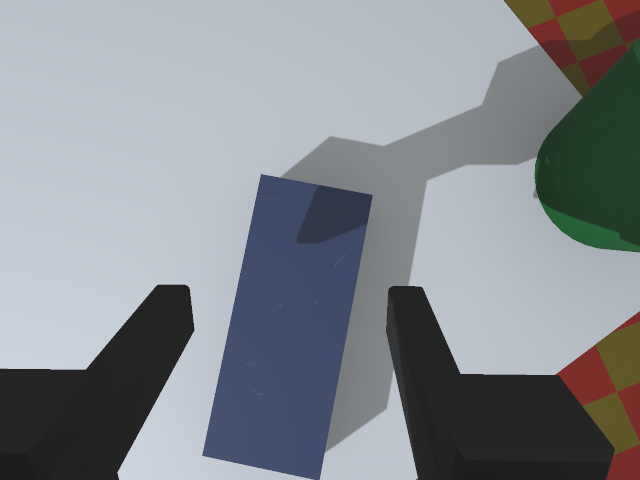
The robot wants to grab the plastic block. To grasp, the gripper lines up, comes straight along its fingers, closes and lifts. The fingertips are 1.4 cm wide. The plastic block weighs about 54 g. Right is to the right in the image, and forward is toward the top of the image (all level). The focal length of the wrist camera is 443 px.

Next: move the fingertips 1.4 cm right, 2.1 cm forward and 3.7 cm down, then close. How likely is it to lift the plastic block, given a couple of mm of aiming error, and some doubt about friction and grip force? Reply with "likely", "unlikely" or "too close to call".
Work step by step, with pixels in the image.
Open fingertips: [270, 239] and [415, 240]
Their height above the table: 1.0 cm
Way in: a finger hits the plastic block at [243, 272].
Answer: unlikely
